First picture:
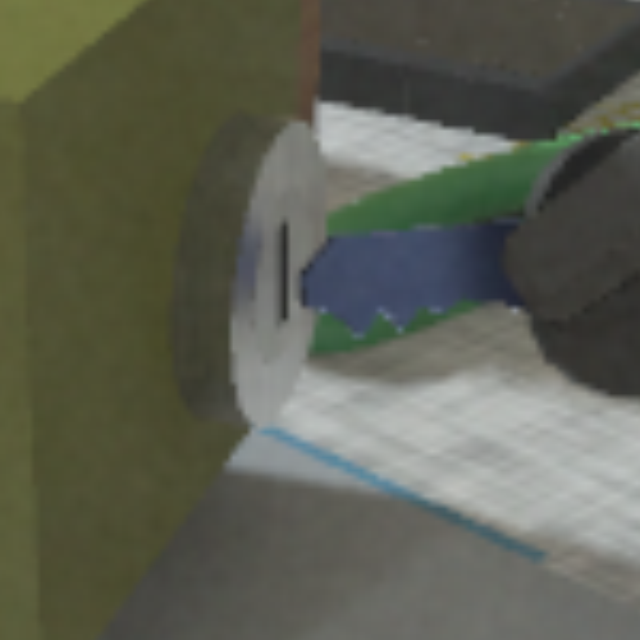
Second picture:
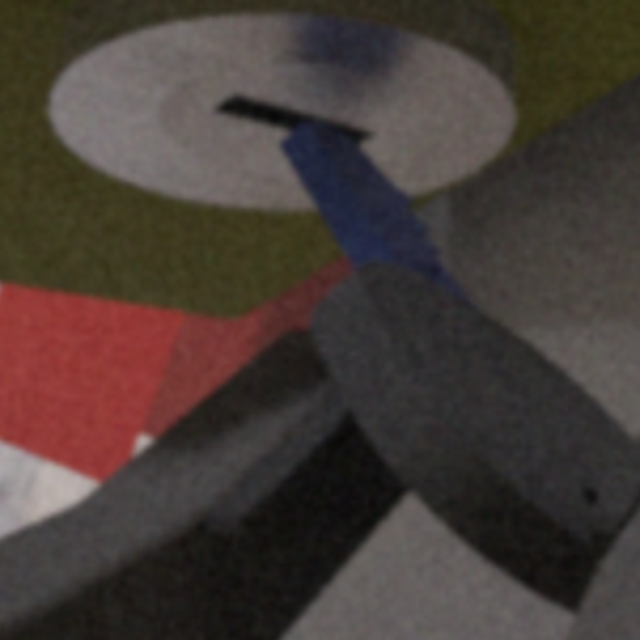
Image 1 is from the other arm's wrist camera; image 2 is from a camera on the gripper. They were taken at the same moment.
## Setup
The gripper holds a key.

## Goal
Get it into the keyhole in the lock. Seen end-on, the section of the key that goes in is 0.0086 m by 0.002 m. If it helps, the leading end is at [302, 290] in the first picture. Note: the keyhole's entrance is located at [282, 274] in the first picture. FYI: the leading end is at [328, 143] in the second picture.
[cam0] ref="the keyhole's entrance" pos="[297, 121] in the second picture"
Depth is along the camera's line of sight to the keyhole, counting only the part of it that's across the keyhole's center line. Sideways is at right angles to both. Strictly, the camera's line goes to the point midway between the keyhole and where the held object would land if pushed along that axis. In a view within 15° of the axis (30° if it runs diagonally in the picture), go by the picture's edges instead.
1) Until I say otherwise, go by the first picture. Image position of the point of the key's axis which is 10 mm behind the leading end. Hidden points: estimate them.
[416, 281]
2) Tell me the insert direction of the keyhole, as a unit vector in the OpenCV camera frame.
[-0.97, -0.14, 0.19]
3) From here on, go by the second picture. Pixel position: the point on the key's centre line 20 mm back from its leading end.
[445, 321]
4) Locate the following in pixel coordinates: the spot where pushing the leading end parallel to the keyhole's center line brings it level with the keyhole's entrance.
[329, 122]
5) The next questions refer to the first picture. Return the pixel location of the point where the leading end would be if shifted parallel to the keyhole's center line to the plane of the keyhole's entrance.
[285, 288]
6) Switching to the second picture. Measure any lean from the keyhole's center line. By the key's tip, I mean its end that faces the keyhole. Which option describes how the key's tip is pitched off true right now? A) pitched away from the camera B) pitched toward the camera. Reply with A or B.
A
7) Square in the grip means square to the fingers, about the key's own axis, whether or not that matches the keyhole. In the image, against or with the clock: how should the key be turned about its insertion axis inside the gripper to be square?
with the clock
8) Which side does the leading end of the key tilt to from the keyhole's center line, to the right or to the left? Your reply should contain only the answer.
left
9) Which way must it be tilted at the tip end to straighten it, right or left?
right
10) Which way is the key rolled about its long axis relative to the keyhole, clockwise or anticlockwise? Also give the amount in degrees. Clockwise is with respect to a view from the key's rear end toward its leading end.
19° clockwise
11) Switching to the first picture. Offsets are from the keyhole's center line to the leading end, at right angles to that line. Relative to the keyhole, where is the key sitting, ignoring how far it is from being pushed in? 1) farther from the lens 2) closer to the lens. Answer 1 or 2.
1
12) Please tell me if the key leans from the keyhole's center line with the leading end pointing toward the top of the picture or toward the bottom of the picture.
down
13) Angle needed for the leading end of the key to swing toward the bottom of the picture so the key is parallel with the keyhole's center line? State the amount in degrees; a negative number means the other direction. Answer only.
-12
